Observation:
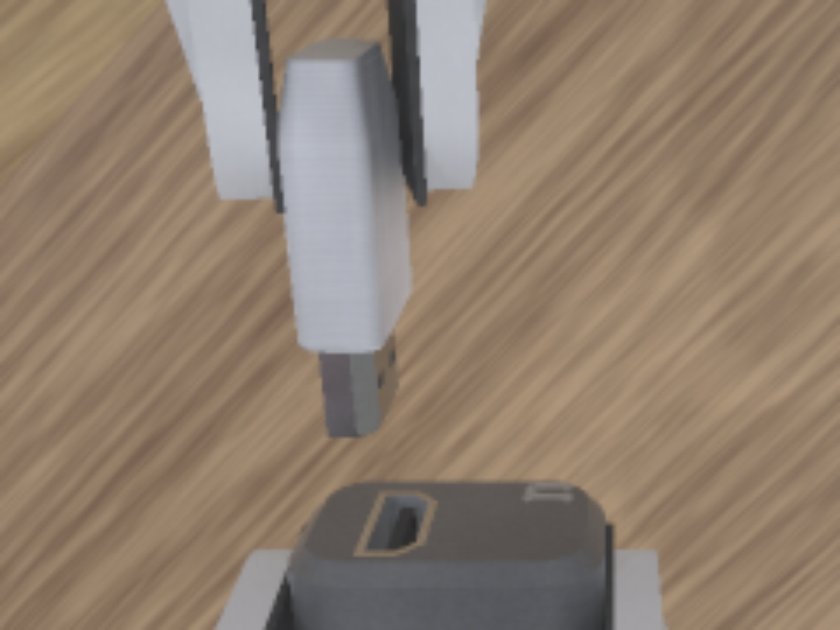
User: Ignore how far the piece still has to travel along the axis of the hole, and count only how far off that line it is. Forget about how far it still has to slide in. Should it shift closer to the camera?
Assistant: No
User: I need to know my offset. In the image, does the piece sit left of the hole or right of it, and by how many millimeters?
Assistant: Left of it, 2.3 mm
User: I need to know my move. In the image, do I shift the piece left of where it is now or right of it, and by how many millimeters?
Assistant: Right of it, 2.3 mm
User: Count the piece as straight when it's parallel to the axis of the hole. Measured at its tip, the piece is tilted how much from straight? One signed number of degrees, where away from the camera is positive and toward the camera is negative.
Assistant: +4°
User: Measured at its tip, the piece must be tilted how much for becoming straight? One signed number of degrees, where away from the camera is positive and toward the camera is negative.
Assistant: -4°
